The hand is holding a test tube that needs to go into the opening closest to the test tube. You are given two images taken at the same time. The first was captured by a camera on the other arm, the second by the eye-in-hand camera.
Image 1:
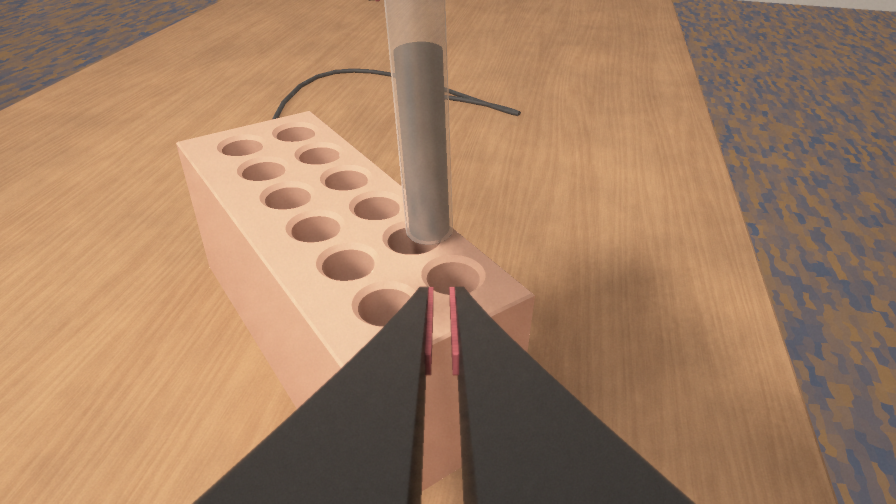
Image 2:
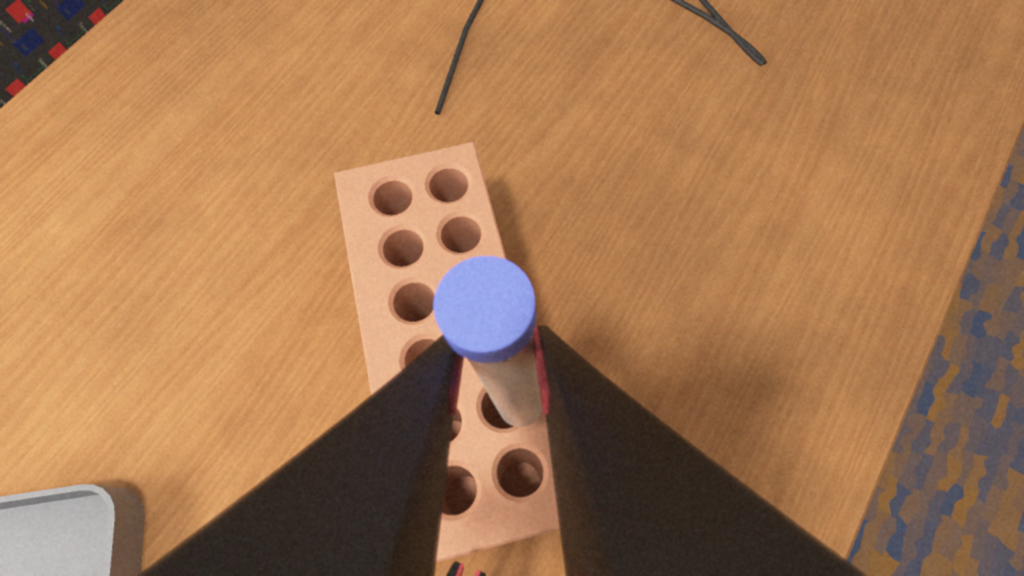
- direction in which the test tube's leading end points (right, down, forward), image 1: [0.03, 0.78, 0.62]
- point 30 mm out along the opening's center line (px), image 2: [501, 388]
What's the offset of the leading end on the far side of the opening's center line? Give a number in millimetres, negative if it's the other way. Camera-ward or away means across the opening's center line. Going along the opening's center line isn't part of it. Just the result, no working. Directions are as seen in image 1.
2.0
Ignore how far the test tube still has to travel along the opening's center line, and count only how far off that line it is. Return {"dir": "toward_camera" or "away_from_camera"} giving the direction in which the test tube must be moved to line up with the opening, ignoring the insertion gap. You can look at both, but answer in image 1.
{"dir": "toward_camera"}
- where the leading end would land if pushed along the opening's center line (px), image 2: [520, 405]
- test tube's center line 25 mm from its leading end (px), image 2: [516, 392]
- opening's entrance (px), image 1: [412, 236]
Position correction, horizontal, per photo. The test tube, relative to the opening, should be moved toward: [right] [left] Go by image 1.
Left
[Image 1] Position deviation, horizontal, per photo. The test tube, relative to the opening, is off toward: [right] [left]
Right
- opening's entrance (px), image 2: [503, 405]
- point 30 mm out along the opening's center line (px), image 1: [410, 160]
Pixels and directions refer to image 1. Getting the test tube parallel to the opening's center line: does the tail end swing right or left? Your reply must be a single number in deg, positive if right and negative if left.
3
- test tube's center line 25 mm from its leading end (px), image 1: [425, 171]
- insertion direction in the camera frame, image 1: [-0.02, 0.81, 0.59]
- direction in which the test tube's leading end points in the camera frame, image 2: [0.08, 0.35, 0.93]
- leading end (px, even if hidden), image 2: [520, 405]
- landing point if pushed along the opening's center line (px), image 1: [429, 233]
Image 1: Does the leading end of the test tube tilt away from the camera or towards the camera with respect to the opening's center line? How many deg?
2° away
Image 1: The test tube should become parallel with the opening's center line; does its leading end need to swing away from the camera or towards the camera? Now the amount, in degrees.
2° towards
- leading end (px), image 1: [429, 232]
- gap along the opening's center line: 0.6 mm
